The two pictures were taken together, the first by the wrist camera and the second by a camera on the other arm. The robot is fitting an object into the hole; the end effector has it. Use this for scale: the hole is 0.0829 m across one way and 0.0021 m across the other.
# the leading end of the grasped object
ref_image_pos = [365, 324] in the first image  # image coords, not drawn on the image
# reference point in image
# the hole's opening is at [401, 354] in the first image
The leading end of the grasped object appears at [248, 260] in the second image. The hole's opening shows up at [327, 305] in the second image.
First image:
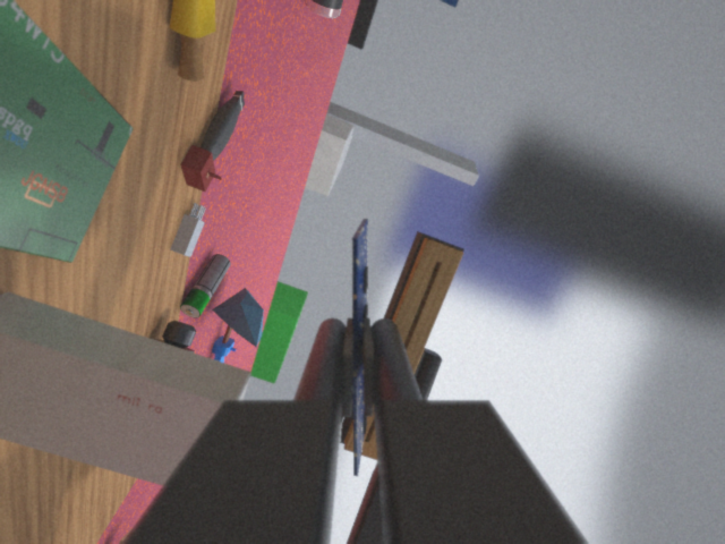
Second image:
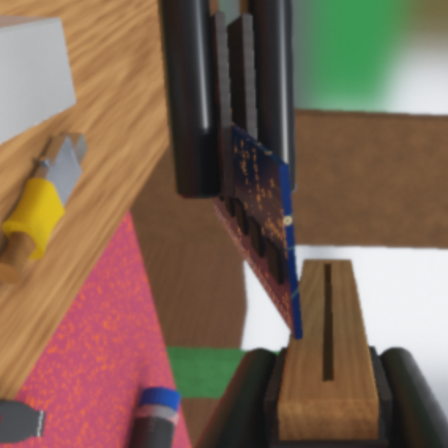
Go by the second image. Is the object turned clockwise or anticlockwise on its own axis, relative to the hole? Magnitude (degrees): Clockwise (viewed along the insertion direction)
anticlockwise, 20 deg
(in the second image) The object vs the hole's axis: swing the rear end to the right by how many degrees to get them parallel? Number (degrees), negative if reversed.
3
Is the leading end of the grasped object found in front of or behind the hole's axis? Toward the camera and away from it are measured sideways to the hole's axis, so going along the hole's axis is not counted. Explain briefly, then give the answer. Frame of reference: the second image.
The second image: leading end at [248, 260], hole at [327, 305]
The first image: leading end at [365, 324], hole at [401, 354]
Let g be the gap along the axis, d the offset away from the second image's camera, and s the offset to the right in the second image
s ≈ -19.0 mm
In the second image it looks 11.3 mm out along the axis: 0.95 g + 0.31 d + 0.02 s = 11.3
In the first image it looks -14.9 mm out along the axis: 0.35 g - 0.78 d + 0.51 s = -14.9
Solving: g = 8.8 mm, d = 10.6 mm
Answer: behind
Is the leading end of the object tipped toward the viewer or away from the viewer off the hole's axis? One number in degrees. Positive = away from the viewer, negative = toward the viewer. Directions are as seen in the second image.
10
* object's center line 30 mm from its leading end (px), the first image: [356, 363]
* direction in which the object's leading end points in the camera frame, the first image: [0.08, -0.30, 0.95]
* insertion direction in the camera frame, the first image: [-0.03, -0.15, 0.99]
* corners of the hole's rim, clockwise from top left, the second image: [324, 264], [331, 264], [334, 377], [322, 377]
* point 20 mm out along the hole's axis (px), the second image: [327, 222]
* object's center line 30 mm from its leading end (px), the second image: [232, 138]
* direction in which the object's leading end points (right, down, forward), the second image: [0.05, 0.89, 0.46]
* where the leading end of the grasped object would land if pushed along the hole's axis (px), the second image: [249, 294]
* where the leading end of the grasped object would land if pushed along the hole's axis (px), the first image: [365, 318]
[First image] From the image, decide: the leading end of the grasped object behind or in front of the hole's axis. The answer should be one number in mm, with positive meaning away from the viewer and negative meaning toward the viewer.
-18.1
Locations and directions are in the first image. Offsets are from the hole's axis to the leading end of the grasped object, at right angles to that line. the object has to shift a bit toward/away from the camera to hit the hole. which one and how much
away, 18.1 mm
